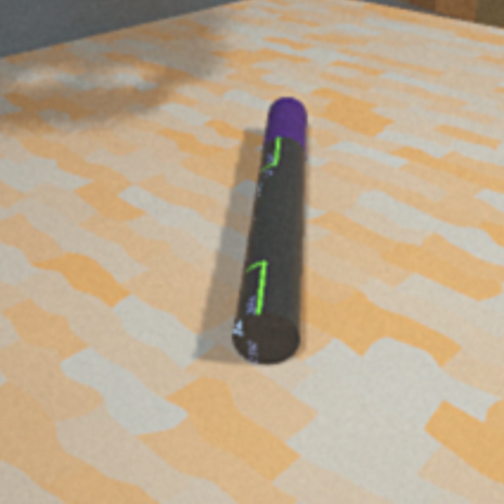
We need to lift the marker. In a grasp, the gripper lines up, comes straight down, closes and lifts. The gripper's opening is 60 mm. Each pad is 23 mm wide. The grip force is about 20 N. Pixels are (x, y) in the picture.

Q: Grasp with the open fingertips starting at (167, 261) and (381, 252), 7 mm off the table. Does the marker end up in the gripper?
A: Yes.
